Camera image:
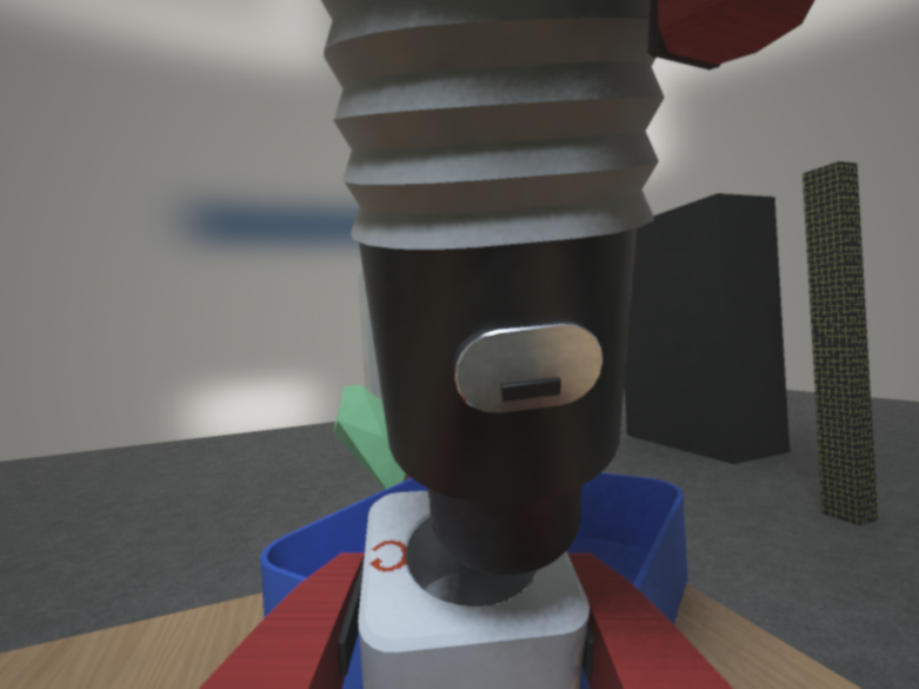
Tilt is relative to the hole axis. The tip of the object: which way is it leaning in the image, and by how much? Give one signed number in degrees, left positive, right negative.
-4°
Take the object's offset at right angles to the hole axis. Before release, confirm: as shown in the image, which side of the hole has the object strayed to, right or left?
Right
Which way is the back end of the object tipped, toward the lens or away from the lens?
Toward the lens
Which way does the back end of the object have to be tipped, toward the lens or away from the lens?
Away from the lens
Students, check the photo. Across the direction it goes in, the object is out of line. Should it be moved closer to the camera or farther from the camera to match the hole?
Farther
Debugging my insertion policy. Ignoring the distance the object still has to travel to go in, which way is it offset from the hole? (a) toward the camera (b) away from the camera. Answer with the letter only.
a
